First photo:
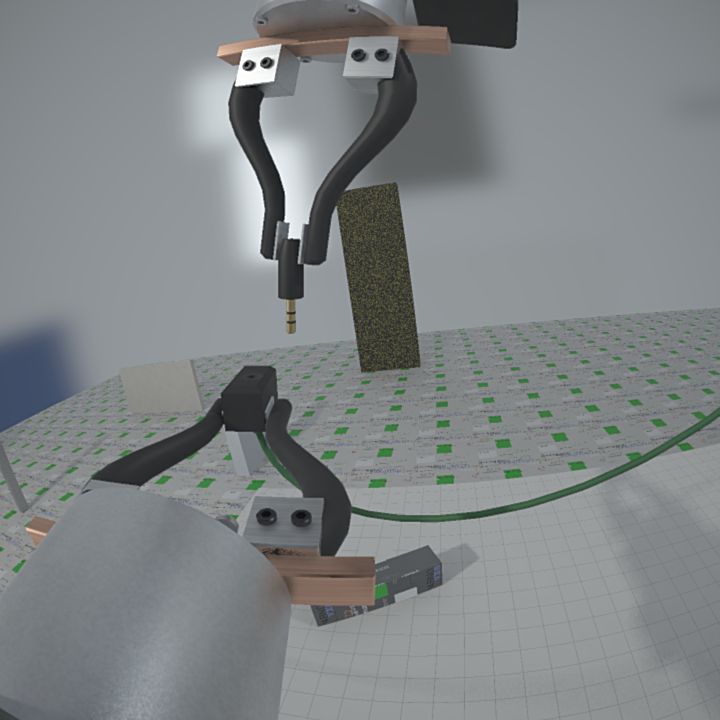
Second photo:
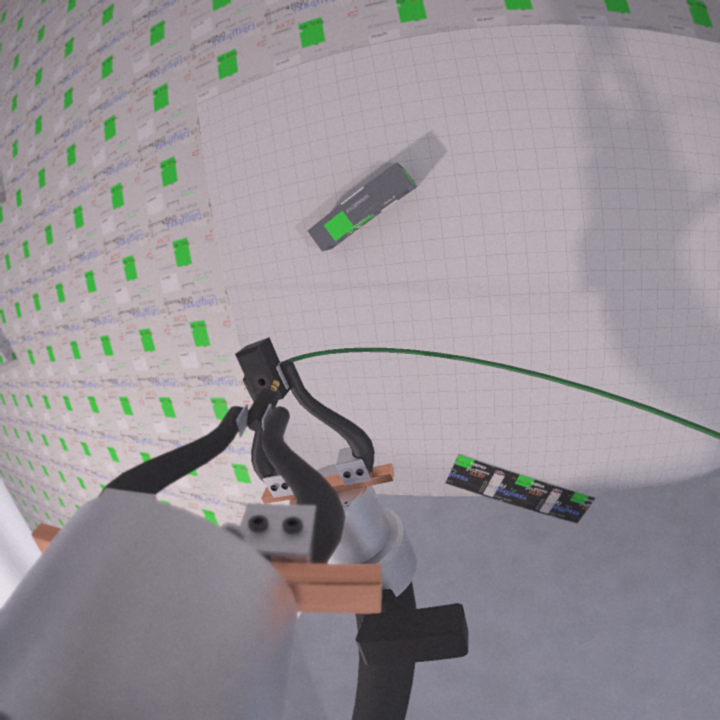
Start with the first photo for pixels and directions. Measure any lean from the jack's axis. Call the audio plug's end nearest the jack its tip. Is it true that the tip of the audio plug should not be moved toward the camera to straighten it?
No
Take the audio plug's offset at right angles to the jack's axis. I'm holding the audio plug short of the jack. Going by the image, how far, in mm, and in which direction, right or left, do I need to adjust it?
16.1 mm, left
